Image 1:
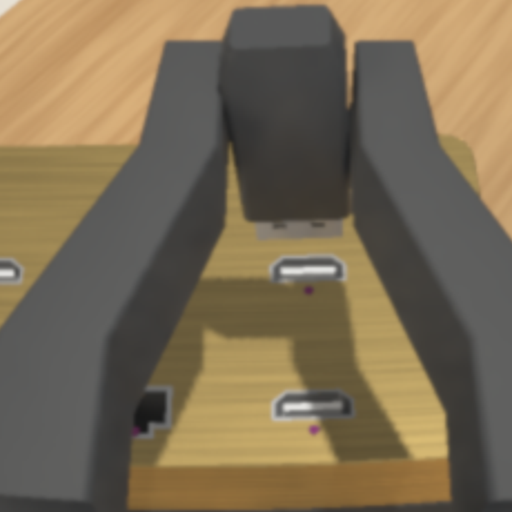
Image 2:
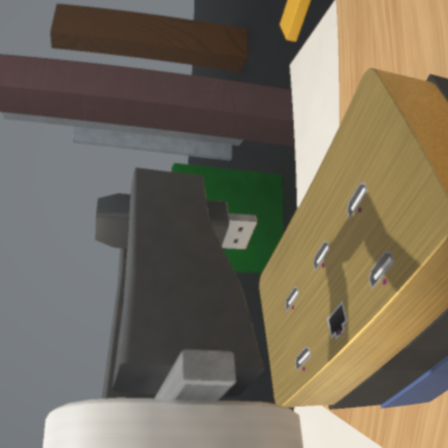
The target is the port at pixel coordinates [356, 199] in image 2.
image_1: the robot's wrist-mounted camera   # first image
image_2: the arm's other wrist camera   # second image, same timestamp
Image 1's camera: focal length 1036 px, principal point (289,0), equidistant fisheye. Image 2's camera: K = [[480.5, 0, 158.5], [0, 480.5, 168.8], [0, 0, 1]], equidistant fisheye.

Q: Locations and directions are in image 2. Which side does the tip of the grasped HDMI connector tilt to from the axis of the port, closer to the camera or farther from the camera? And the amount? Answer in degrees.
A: closer, 2°
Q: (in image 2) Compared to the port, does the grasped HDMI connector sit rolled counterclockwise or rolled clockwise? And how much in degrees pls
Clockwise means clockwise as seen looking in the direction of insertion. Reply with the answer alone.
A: clockwise, 1°
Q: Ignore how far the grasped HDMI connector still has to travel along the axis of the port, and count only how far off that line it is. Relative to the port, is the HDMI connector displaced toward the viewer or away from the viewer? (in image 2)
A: Toward the viewer
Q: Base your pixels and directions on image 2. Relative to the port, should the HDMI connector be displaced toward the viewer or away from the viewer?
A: Away from the viewer
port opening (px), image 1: (307,268)
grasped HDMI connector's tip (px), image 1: (300,228)
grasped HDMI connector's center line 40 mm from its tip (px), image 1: (284,68)
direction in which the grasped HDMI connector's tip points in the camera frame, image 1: [0.06, 0.71, 0.71]
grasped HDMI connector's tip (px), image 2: (250,230)
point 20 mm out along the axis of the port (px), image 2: (308,194)
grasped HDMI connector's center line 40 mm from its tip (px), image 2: (123,221)
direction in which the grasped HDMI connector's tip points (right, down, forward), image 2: [0.99, 0.08, 0.08]
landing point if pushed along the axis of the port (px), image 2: (367,239)
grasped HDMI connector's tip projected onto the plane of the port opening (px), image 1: (303,343)
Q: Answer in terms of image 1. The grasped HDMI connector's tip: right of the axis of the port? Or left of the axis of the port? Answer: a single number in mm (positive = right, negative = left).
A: -1.2
